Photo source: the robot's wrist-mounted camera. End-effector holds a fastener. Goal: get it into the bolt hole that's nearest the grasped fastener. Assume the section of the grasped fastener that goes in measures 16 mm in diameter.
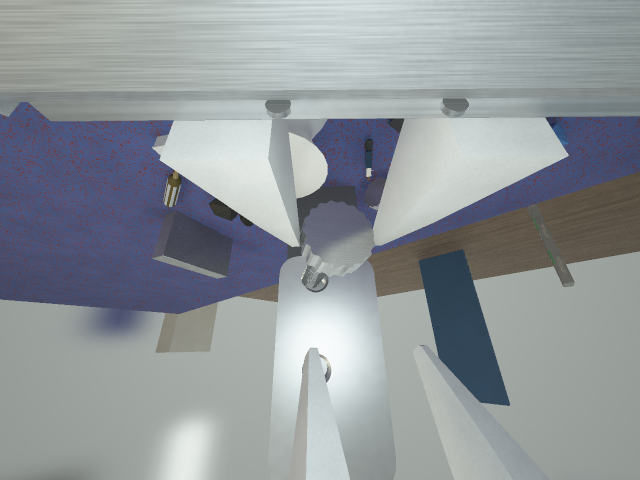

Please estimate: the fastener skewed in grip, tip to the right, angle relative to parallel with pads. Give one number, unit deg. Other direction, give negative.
-12
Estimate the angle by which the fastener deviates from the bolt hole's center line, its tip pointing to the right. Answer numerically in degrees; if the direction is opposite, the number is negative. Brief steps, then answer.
Tip at (310, 279)
50 mm back along its center line: (324, 257)
If it were straight, that would be at (307, 258)
The difference has a component of 16.8 px to the right
At about 1.58 px/mm, that's 16.8 / 1.58 = 10.6 mm
Its back end leans asin(10.6 / 50) = 12° that way, so its tip points to the left
=> -12
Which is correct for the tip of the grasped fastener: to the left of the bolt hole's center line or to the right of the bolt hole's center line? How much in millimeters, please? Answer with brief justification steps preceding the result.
Tip at (310, 279), bolt hole at (315, 279)
Gap along the axis ≈ 1.6 mm
Pushed straight in, it lands at (310, 280)
Its miss has a component of 5.4 px to the left
Scale that way ≈ 1.2 px/mm
Offset = 5.4 / 1.2 = 4.5 mm
=> 4.5 mm left
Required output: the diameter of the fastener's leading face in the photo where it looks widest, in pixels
18
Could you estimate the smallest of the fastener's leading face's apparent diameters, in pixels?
17
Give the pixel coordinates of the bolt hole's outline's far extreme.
(315, 270)
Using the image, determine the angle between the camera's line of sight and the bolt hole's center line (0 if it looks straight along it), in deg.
15
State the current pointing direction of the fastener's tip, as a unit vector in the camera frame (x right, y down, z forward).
[-0.21, 0.43, 0.88]
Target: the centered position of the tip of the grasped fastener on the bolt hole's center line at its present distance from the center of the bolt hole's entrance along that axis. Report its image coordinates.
(315, 279)
